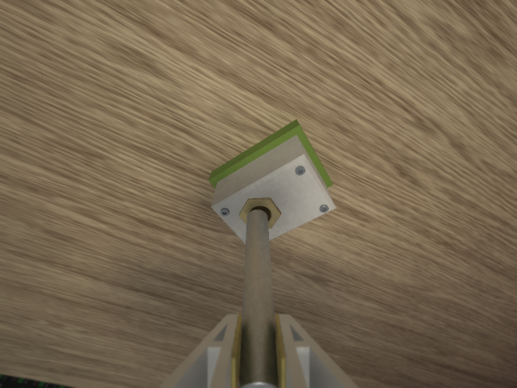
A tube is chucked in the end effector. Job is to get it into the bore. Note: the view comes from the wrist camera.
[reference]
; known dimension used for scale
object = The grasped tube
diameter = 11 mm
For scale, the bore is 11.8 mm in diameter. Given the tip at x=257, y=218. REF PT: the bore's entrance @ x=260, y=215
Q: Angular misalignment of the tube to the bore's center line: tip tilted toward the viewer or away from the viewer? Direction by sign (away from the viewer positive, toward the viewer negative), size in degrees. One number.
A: 0
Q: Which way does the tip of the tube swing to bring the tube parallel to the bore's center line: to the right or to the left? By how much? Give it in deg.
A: 0°
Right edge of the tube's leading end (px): x=267, y=217
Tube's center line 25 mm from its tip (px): x=257, y=253
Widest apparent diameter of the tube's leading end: 21 px
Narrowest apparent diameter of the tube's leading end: 17 px
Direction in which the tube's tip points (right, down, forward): [-0.01, -0.54, 0.84]
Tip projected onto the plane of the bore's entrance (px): x=257, y=215
